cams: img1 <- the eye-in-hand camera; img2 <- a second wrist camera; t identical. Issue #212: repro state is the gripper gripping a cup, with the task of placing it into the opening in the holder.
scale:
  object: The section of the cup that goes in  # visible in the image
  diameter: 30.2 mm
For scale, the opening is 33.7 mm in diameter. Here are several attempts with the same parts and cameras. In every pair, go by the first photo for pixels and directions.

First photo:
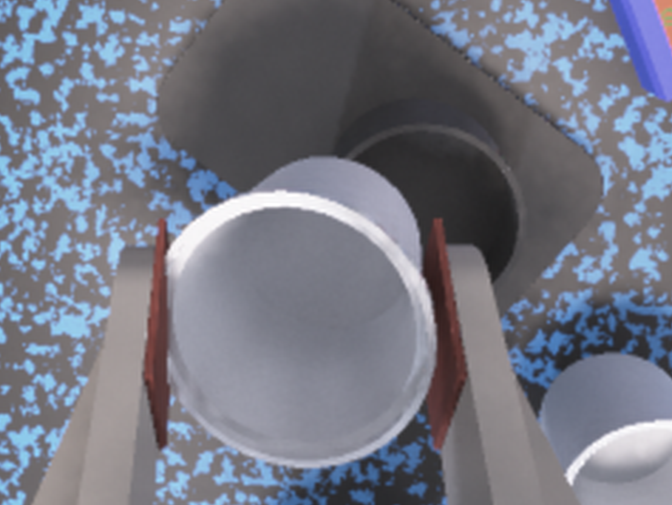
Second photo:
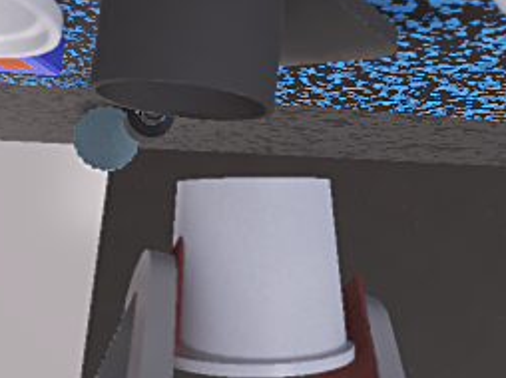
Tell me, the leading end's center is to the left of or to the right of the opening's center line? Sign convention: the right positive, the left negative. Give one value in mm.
-16

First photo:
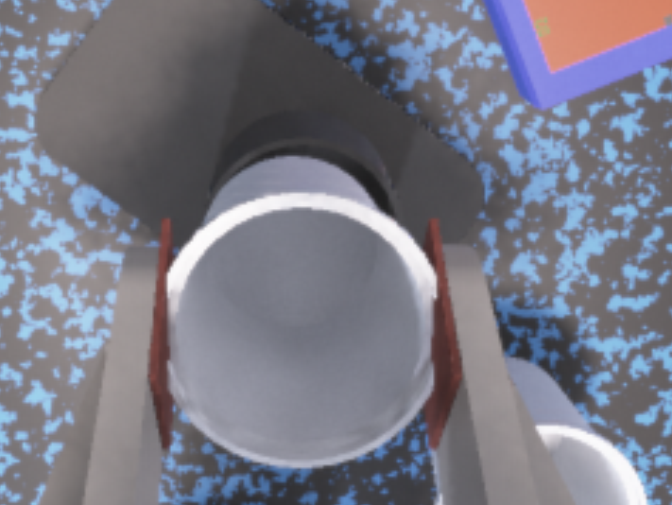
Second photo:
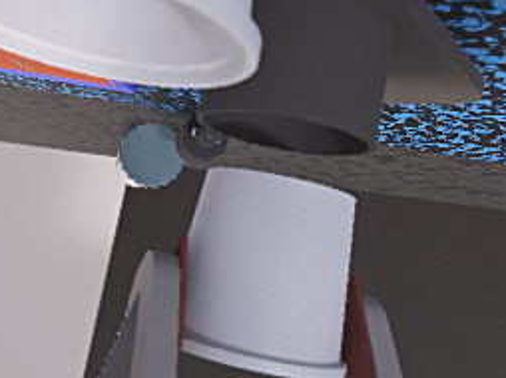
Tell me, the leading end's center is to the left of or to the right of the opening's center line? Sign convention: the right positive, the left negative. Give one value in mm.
-2

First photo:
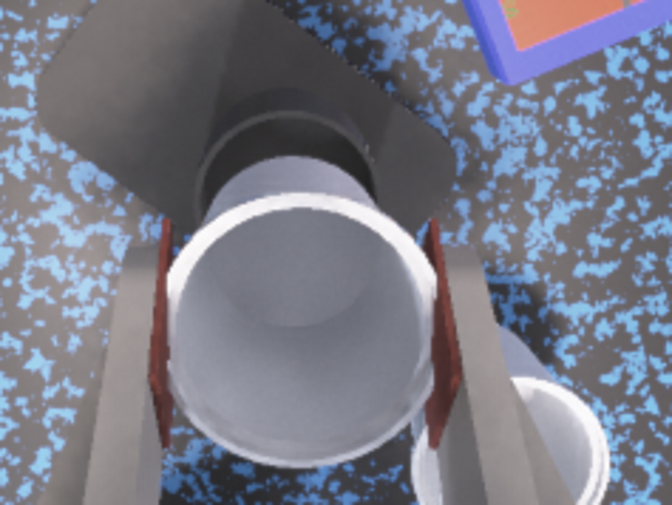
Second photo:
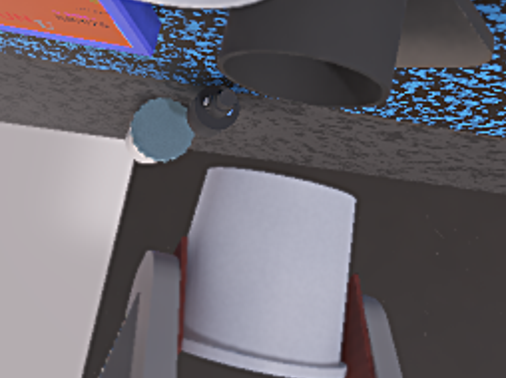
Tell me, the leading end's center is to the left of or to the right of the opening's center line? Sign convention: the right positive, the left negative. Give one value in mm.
0

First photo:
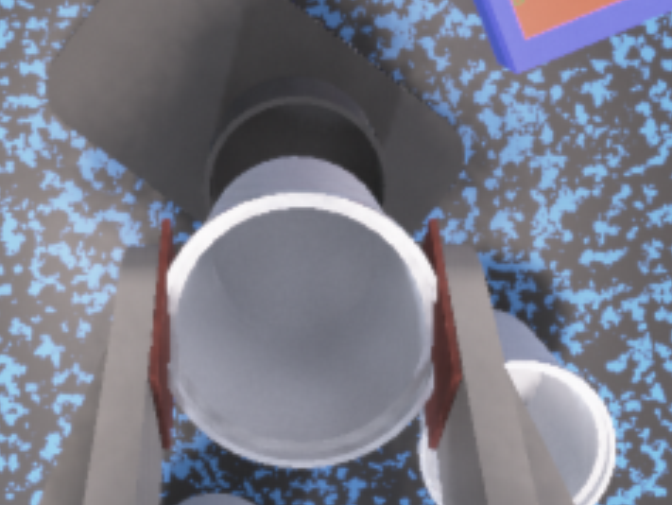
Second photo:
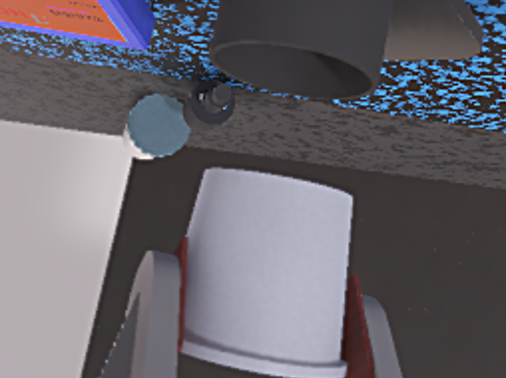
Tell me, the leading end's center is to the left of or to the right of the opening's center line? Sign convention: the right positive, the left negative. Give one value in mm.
-1

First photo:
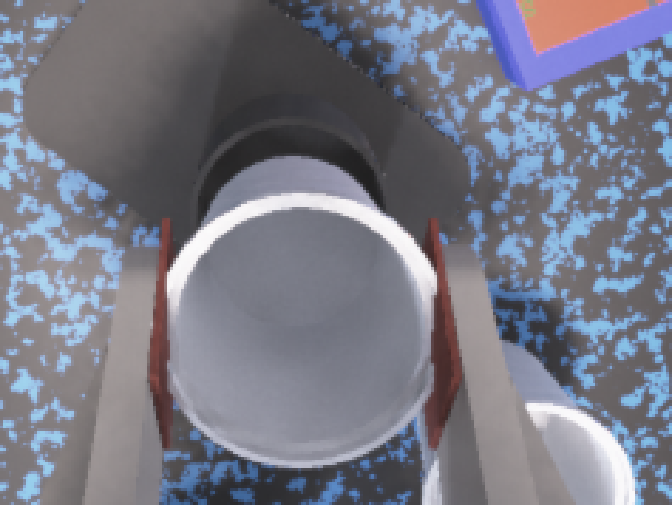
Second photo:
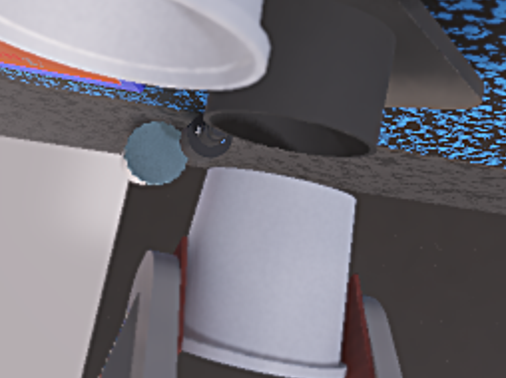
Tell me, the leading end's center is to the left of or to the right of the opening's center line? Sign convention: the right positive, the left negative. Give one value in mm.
0
